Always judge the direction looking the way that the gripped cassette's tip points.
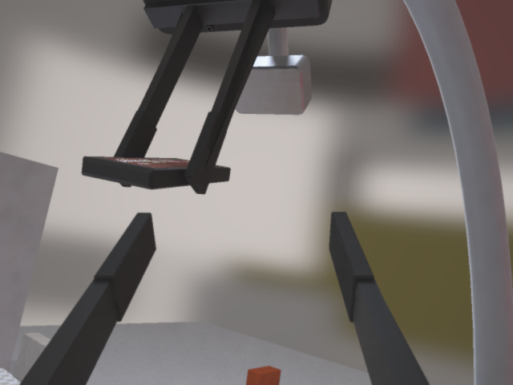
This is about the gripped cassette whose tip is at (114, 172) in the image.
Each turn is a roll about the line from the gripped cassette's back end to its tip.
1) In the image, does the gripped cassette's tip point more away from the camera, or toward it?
Toward

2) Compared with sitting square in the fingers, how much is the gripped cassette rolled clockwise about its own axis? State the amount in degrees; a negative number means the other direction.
-6
